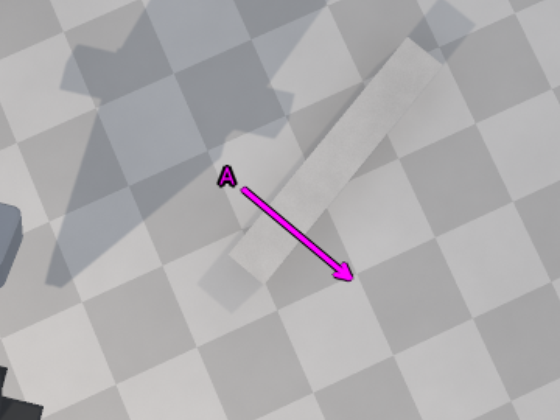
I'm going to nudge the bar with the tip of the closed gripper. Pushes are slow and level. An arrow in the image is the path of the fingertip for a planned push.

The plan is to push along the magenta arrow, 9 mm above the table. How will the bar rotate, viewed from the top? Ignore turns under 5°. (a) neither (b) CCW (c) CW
b
